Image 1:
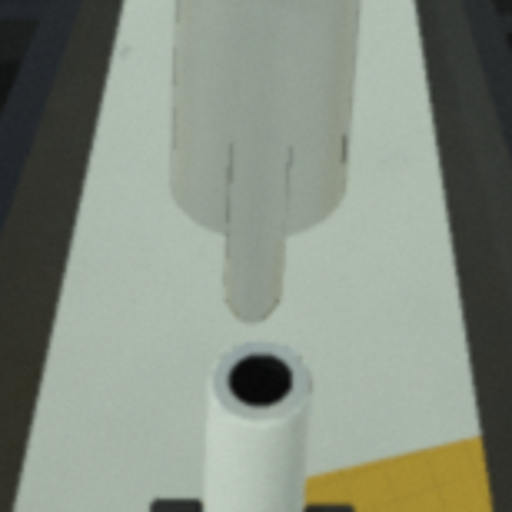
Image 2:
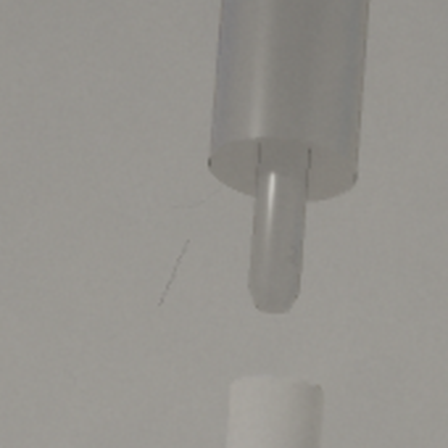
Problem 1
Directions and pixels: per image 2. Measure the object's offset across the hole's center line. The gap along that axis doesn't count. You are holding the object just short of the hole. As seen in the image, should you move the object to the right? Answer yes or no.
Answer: Yes
